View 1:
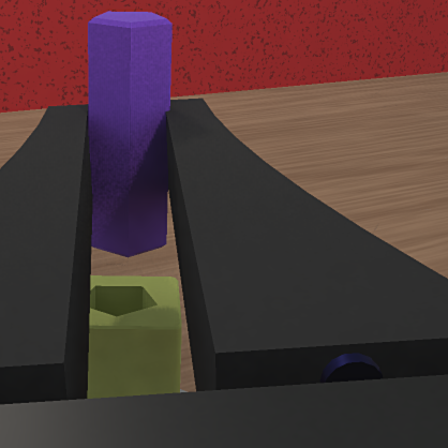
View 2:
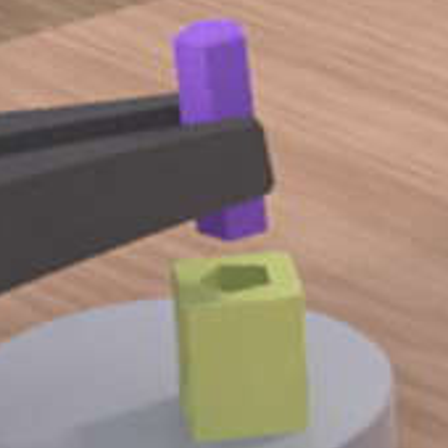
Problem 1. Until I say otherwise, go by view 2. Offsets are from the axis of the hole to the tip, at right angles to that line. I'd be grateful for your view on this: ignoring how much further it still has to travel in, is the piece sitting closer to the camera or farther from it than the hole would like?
closer

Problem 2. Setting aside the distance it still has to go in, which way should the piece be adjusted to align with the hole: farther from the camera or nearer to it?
Farther

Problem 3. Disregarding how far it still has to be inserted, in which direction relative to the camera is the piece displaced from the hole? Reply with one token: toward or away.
toward

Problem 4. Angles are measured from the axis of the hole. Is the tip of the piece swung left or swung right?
It's swung right.

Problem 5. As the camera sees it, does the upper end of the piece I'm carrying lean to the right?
No
